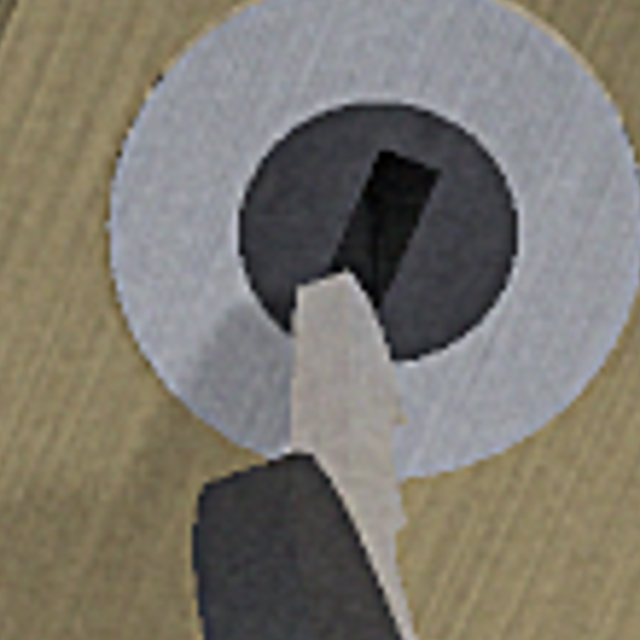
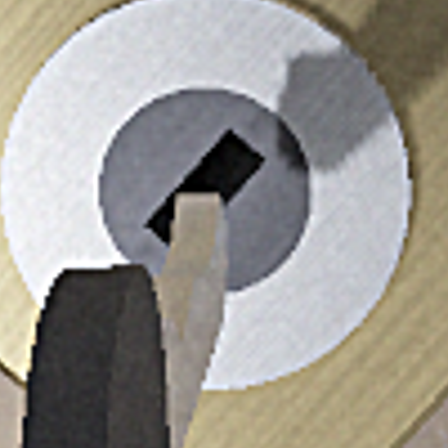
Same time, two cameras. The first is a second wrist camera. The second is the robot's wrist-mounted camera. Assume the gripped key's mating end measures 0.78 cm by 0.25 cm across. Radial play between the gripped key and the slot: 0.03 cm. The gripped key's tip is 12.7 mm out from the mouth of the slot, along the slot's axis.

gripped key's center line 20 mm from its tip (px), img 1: x=353, y=502
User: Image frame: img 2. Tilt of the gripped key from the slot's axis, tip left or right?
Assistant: right
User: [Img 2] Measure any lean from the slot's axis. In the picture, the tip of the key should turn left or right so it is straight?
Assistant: left
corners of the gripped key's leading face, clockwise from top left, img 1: x=317, y=320, x=369, y=302, x=387, y=347, x=335, y=365
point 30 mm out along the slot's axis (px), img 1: x=366, y=485
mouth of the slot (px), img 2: x=205, y=192
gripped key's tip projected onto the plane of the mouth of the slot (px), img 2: x=220, y=194
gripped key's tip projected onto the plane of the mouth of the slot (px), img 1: x=358, y=237
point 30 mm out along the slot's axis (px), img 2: x=163, y=322
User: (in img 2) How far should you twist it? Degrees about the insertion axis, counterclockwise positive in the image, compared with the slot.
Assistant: -42
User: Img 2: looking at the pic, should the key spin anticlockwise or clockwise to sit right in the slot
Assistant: clockwise
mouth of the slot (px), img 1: x=378, y=234
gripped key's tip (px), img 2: x=205, y=244
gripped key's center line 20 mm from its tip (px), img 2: x=165, y=347
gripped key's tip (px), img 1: x=352, y=333
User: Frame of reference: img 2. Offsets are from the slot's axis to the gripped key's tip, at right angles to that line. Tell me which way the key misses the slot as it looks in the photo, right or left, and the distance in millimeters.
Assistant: Right, 1.0 millimeters
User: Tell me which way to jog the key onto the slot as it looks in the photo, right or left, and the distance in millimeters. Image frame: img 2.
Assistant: Left, 1.0 millimeters
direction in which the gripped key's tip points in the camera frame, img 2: [0.05, -0.16, 0.99]
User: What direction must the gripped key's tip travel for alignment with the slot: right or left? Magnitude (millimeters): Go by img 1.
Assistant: 1.0 mm right
